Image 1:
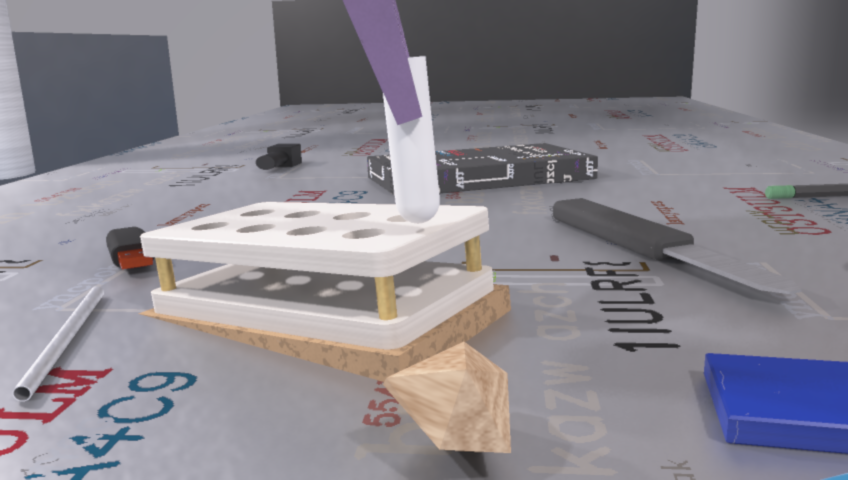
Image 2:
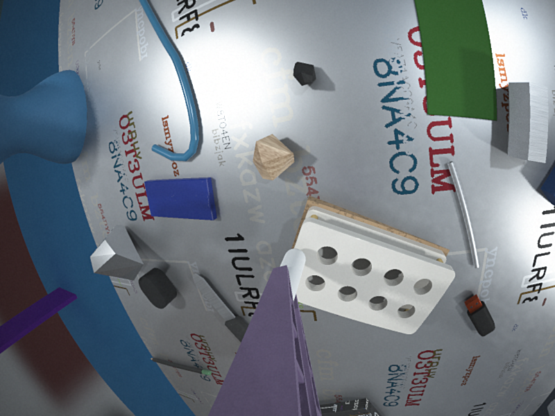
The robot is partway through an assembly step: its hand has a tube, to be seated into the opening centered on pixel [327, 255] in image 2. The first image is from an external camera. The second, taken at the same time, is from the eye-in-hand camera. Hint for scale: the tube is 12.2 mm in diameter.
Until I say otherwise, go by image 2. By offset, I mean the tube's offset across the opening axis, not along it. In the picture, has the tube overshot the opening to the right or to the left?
It has overshot to the left.
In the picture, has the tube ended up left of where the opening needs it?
Yes
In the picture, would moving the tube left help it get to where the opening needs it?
No
